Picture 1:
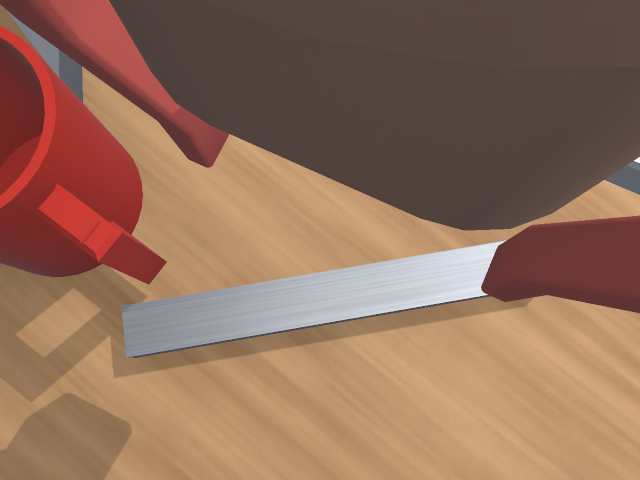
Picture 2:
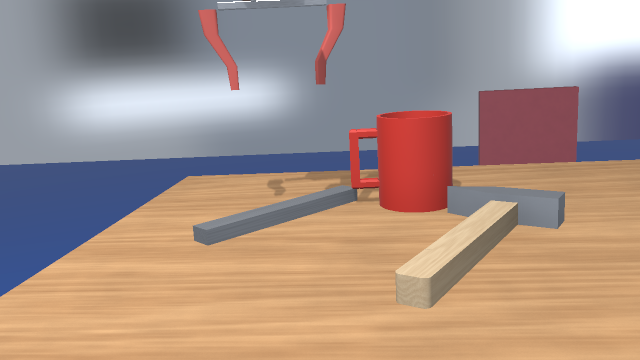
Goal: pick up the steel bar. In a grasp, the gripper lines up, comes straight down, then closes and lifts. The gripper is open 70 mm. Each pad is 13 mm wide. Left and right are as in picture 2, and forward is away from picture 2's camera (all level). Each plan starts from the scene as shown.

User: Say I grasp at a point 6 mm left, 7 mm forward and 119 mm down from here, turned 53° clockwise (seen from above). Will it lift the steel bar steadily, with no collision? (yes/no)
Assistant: yes

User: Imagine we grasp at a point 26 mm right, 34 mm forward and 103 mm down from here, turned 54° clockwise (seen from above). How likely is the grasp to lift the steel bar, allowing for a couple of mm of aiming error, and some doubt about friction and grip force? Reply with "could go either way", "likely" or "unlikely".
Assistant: unlikely

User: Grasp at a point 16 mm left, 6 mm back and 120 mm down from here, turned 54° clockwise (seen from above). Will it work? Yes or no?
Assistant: Yes

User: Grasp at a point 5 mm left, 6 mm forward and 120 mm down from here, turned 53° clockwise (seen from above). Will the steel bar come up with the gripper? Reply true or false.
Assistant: true

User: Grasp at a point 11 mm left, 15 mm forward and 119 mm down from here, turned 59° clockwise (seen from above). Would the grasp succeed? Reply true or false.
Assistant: true

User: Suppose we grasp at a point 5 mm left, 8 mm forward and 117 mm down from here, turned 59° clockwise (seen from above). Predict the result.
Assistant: It's held firmly, and lifts cleanly.
